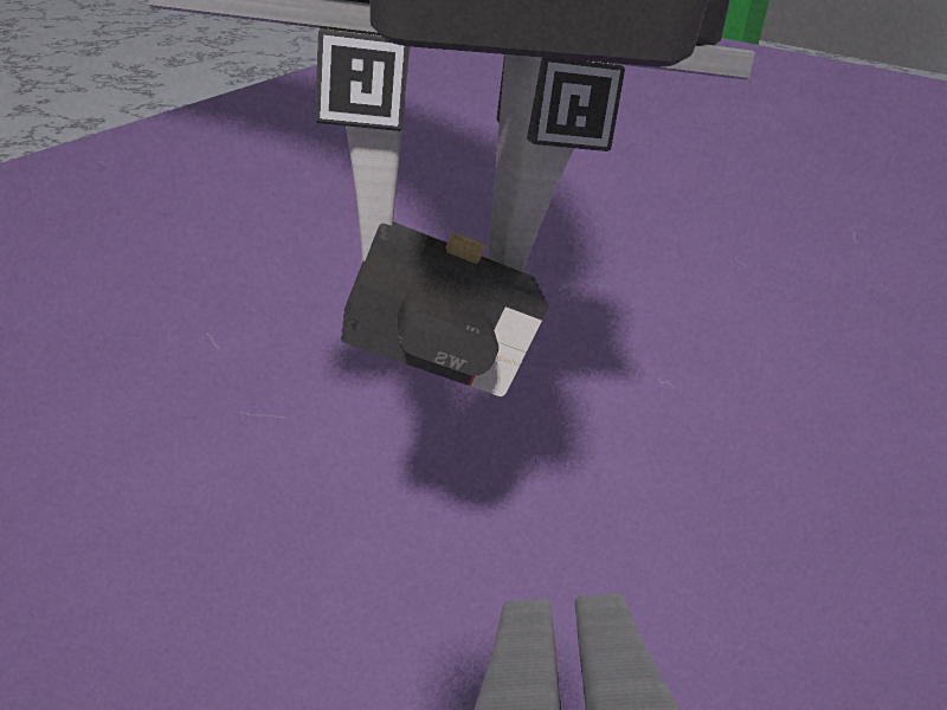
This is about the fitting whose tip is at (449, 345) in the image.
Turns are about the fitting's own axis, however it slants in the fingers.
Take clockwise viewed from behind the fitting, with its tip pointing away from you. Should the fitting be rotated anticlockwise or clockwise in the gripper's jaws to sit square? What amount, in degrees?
16.6 degrees clockwise
